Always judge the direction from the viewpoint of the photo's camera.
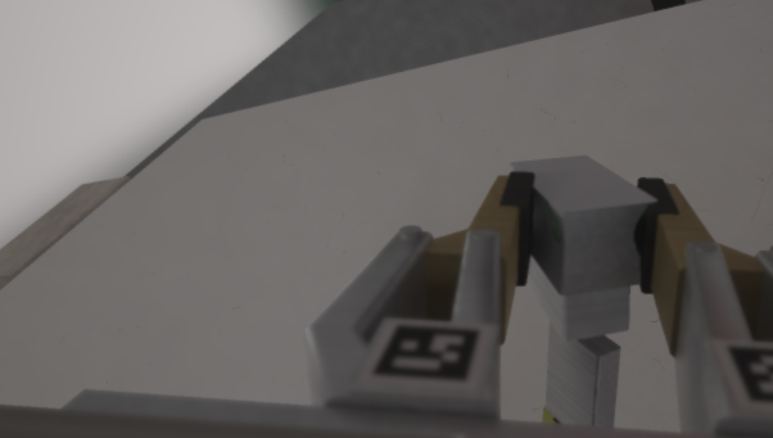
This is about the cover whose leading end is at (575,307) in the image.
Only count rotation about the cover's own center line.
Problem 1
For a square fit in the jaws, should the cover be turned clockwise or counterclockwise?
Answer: Clockwise
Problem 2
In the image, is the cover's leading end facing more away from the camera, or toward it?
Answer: Away
